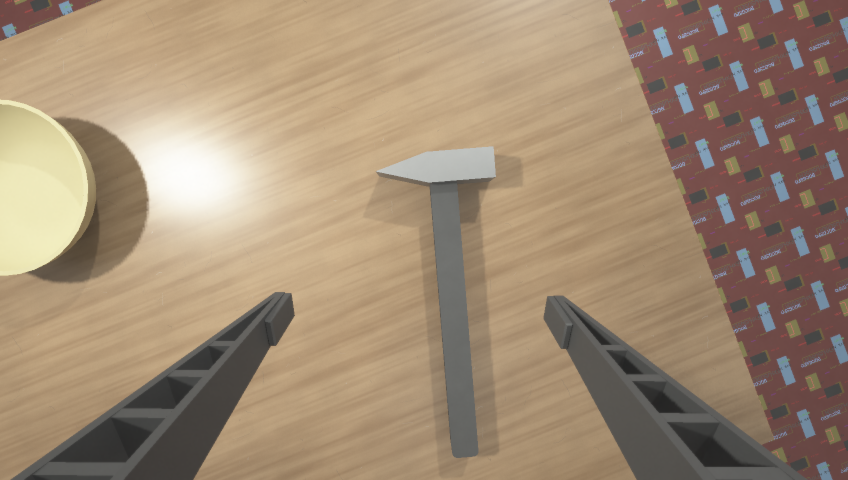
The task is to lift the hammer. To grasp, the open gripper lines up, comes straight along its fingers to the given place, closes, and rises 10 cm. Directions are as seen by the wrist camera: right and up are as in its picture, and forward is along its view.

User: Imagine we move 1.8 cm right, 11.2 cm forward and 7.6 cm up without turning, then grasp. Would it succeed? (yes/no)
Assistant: no

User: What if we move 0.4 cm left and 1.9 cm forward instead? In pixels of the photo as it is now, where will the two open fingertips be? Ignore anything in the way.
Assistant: [301, 295] and [517, 297]

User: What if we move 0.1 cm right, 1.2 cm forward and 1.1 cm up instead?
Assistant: [308, 270] and [537, 273]

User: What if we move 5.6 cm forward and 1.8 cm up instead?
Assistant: [335, 249] and [506, 251]

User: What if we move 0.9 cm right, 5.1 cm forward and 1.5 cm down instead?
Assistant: [349, 315] and [525, 317]
